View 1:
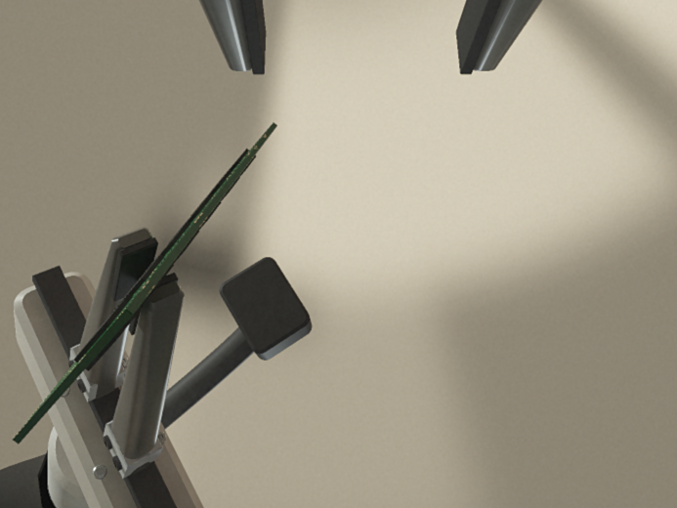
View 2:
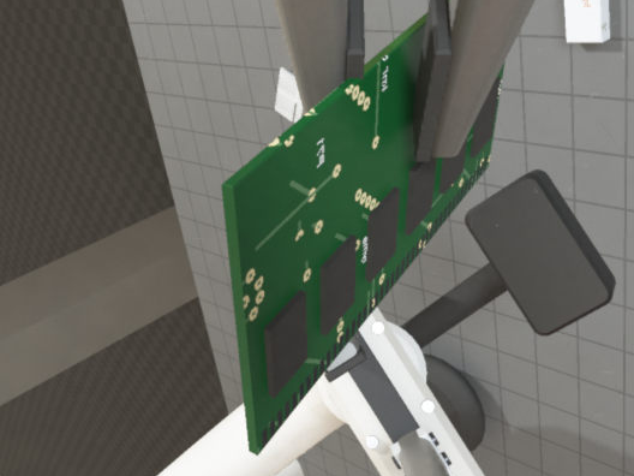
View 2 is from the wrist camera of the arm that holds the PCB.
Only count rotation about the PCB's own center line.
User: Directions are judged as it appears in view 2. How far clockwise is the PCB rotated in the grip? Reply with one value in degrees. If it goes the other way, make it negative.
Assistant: 31
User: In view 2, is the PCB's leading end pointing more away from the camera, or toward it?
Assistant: away
